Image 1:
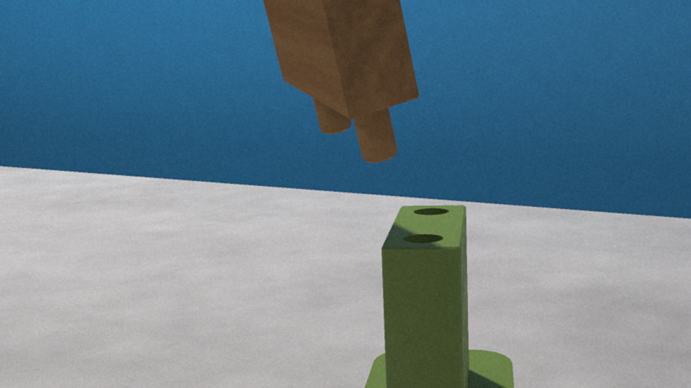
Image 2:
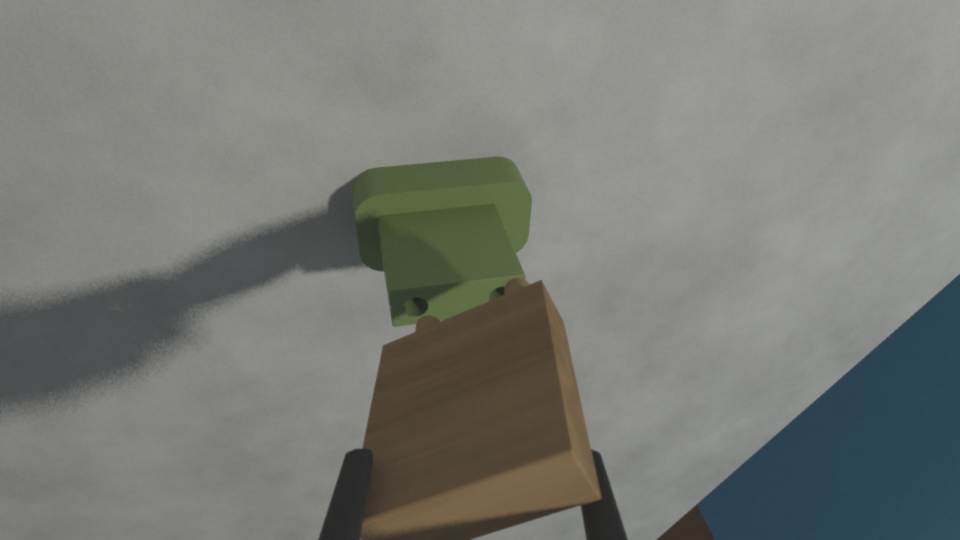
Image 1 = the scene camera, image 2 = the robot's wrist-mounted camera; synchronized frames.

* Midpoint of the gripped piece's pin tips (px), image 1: [357, 142]
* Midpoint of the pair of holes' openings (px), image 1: [427, 224]
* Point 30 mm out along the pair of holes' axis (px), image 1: [424, 91]
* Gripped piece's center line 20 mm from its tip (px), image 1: [337, 57]
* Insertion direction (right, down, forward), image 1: [0.04, 0.98, 0.17]
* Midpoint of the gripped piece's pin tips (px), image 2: [472, 306]
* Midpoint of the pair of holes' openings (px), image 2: [458, 301]
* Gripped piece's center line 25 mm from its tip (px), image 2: [472, 362]
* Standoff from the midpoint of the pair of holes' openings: 19.0 mm
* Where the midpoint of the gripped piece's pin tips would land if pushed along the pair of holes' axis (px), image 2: [460, 265]
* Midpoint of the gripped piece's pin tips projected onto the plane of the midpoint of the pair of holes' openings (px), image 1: [360, 224]
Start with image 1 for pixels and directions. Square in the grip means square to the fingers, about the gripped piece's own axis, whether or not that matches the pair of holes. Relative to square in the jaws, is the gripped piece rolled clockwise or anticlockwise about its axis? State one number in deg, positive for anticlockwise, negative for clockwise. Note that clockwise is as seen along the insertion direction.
27
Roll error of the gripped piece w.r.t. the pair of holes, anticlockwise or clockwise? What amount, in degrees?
27° anticlockwise
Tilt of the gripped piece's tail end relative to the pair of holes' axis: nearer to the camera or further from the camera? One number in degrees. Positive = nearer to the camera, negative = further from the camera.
11
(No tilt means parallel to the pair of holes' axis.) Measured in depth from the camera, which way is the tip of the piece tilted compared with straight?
Away from the camera
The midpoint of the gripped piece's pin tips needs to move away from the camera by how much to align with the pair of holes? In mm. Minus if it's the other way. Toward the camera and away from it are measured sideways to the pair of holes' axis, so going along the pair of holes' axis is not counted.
-2.0
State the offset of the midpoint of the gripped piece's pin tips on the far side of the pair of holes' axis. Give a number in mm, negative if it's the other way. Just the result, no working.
2.0
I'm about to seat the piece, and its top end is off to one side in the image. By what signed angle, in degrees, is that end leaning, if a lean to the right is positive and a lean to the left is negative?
-10°
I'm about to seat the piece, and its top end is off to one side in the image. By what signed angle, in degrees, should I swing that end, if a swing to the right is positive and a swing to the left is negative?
10°
